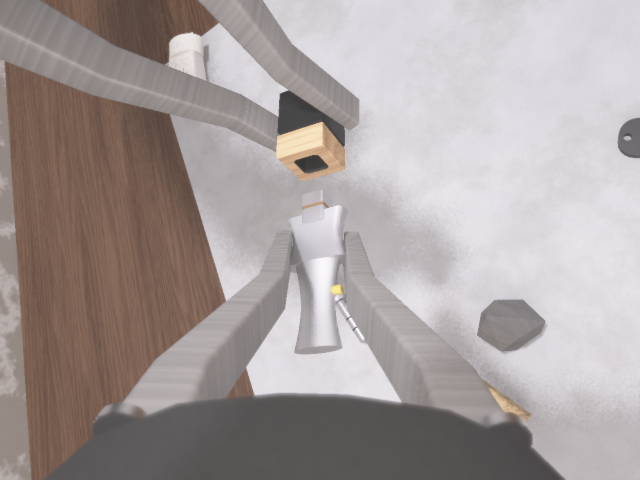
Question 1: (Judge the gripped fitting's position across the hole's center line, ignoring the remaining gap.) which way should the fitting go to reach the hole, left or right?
left
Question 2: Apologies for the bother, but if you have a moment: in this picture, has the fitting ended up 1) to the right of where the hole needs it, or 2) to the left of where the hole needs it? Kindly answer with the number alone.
1
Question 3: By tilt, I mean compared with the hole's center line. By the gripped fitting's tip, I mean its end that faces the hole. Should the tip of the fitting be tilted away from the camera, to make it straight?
No
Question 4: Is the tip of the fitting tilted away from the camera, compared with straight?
Yes
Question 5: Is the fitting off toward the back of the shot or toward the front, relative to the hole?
Toward the back
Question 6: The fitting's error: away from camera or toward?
Away from the camera.
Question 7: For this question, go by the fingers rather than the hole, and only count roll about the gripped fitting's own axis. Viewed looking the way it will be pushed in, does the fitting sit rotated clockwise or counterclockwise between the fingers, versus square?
counterclockwise
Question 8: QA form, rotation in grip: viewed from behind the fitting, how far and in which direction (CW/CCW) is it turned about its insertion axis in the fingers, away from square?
28.3° CCW
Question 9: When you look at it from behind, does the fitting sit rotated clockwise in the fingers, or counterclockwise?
counterclockwise
